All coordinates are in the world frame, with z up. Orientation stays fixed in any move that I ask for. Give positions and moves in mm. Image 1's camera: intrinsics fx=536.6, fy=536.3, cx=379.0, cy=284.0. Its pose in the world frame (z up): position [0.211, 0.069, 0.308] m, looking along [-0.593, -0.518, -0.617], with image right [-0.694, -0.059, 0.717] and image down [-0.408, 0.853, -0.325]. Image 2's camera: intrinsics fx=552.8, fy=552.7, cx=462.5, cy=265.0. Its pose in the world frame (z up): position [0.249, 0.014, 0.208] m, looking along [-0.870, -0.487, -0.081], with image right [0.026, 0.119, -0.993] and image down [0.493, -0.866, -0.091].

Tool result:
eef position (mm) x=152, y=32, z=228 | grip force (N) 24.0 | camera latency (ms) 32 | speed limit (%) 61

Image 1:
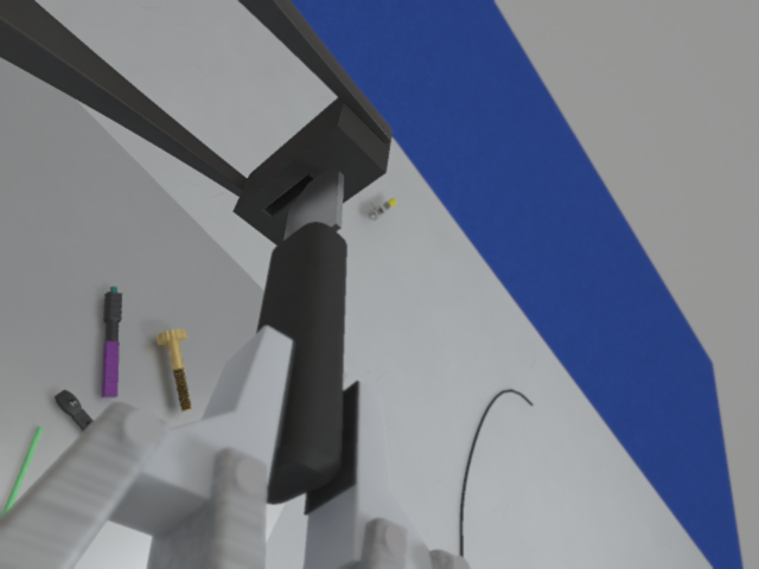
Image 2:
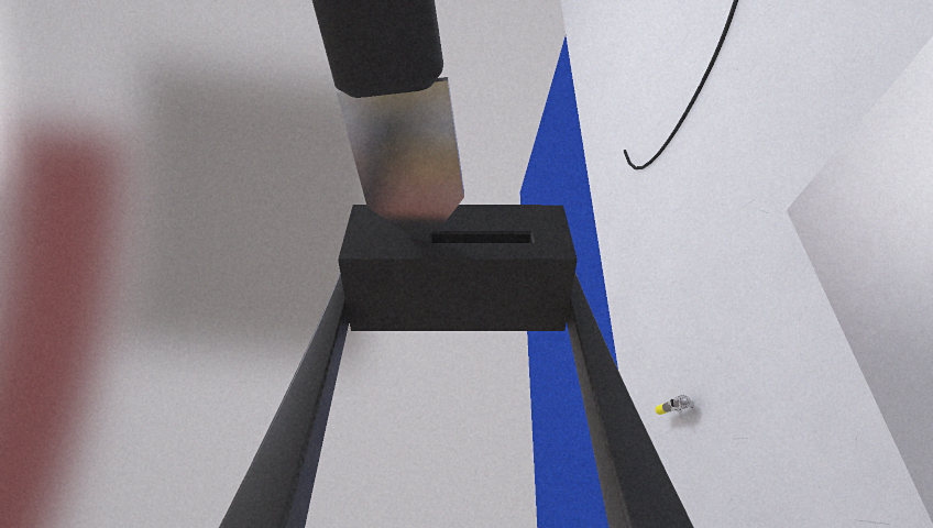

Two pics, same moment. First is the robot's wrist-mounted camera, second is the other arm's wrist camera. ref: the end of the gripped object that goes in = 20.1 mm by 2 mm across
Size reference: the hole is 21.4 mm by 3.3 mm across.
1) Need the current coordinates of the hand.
x=152, y=32, z=228
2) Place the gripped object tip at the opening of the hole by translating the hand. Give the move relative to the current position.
x=1, y=0, z=-13
